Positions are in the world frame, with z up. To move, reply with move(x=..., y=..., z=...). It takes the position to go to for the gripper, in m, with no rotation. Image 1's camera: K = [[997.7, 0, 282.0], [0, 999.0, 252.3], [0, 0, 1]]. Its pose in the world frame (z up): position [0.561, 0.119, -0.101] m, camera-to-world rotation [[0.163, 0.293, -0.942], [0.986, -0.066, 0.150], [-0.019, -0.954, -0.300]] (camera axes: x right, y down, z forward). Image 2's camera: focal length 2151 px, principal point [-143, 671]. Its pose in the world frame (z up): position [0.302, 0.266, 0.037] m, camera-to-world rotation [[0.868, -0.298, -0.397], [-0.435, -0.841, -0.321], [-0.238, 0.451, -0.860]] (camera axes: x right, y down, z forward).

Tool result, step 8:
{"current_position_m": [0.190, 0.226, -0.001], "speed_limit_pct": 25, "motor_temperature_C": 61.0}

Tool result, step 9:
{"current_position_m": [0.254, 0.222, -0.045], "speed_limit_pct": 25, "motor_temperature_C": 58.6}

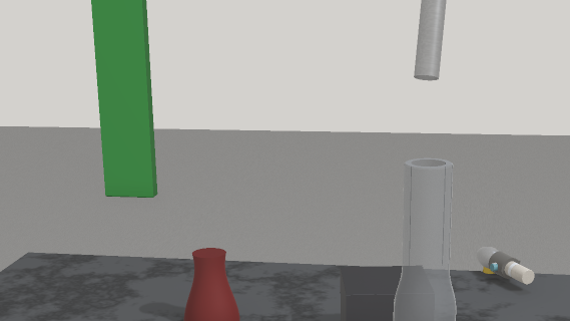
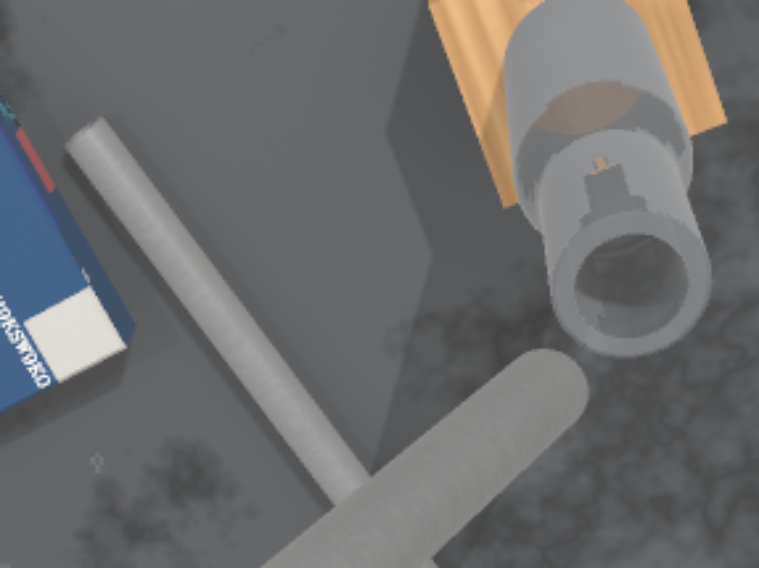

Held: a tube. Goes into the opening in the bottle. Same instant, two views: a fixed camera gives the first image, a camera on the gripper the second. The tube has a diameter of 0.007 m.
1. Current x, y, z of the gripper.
[0.254, 0.222, -0.045]
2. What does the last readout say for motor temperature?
58.6 C
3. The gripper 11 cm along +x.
move(x=0.364, y=0.222, z=-0.045)
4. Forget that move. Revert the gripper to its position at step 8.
move(x=0.190, y=0.226, z=-0.001)
